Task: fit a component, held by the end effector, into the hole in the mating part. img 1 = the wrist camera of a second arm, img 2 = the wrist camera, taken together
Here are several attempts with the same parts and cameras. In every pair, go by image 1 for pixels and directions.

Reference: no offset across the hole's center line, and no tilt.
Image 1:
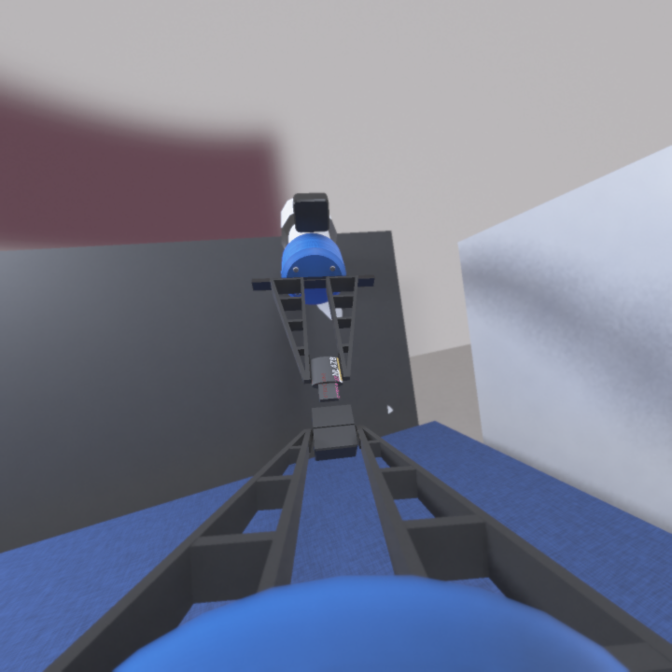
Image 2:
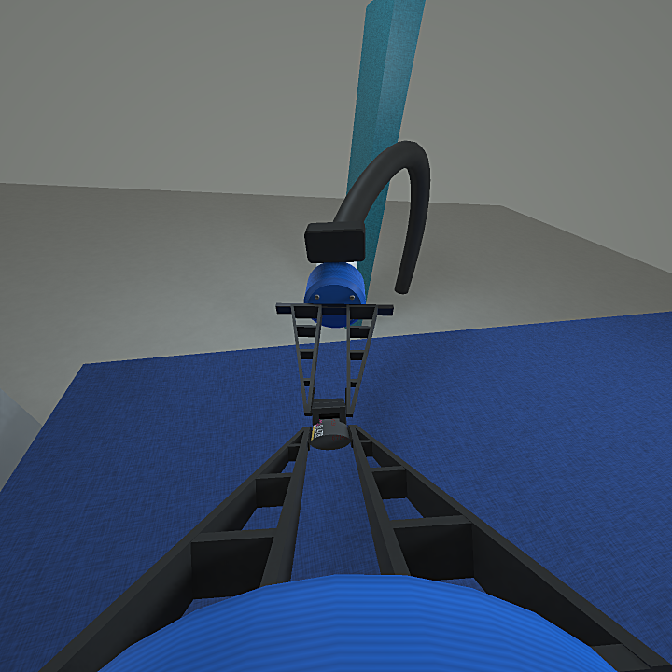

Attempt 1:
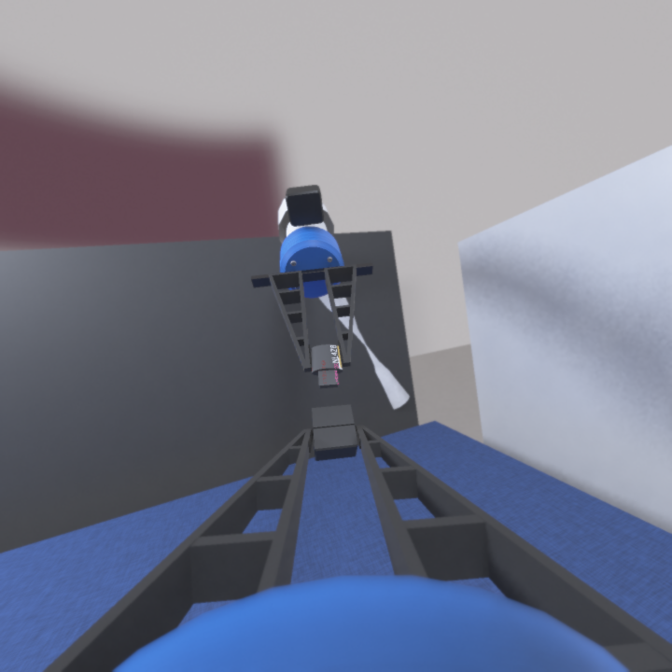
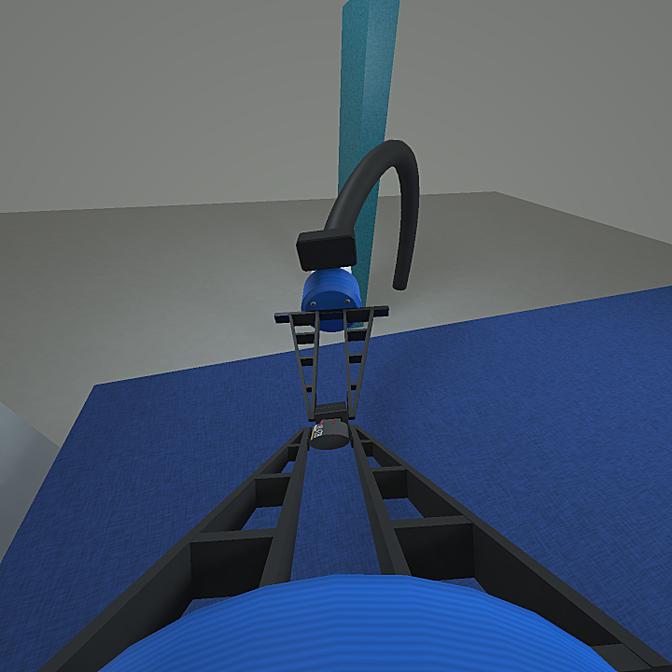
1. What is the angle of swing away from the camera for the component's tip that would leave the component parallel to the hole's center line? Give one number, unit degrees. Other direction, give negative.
0
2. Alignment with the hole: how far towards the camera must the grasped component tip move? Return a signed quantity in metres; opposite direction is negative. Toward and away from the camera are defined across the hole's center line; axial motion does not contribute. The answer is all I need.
-0.0046
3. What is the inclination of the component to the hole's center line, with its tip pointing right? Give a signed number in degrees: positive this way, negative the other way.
-2
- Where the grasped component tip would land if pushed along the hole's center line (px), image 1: x=331, y=407
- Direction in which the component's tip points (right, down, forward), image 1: [0.10, 0.68, -0.72]

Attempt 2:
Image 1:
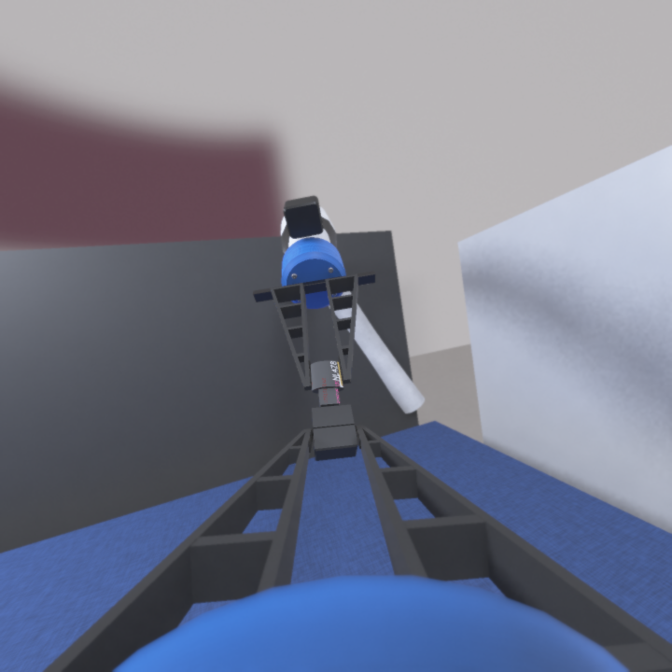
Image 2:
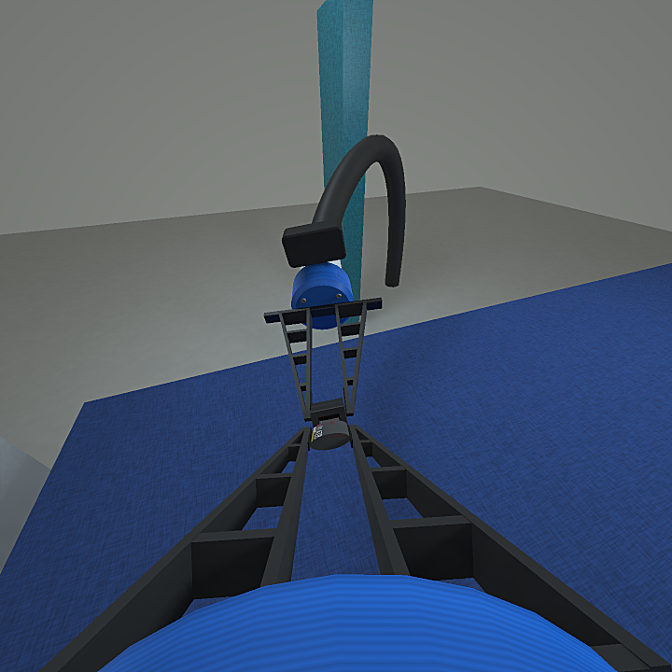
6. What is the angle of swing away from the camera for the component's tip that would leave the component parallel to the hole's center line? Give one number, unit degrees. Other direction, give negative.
0
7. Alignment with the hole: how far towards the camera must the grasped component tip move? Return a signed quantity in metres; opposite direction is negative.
0.0003
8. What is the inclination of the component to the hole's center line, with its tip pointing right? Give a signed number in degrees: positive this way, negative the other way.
0
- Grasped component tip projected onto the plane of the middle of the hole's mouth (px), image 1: x=330, y=412
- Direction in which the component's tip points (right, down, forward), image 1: [0.12, 0.68, -0.73]

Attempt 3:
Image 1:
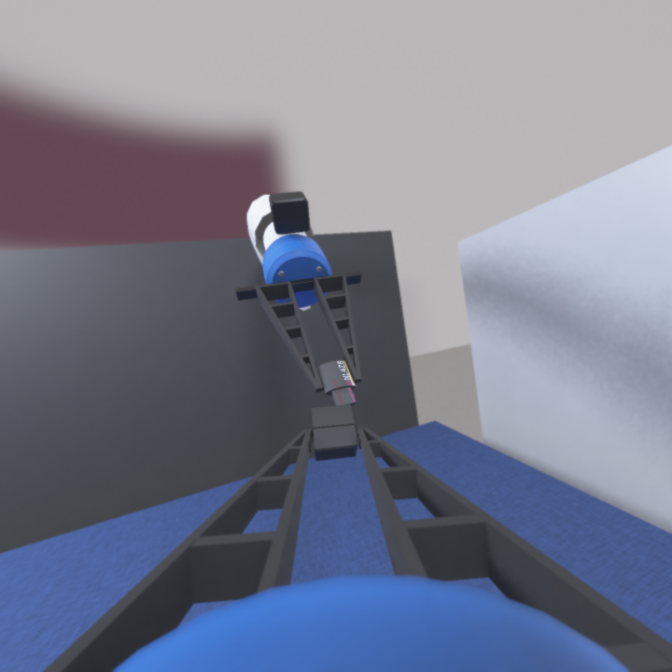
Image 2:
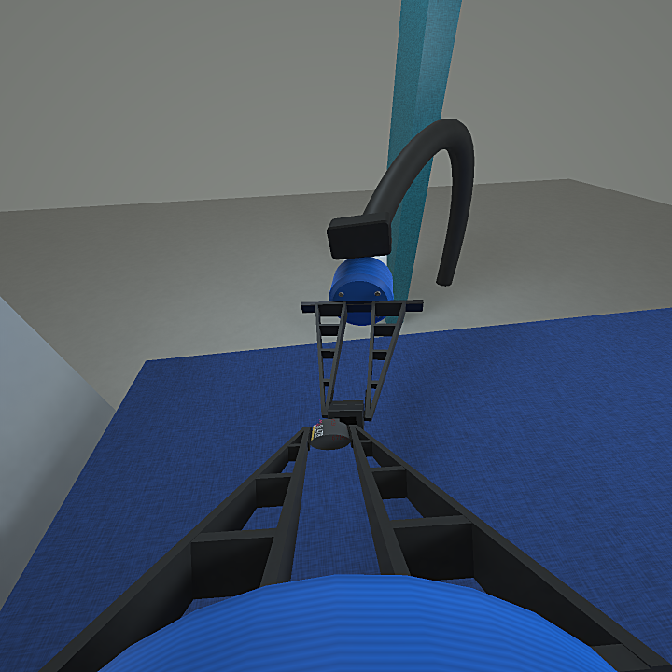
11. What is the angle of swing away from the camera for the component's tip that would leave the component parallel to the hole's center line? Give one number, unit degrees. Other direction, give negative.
-2
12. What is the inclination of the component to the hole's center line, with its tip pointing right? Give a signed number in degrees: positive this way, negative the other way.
9
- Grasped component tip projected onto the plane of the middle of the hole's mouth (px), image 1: x=347, y=409
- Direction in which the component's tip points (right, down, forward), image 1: [0.29, 0.66, -0.69]
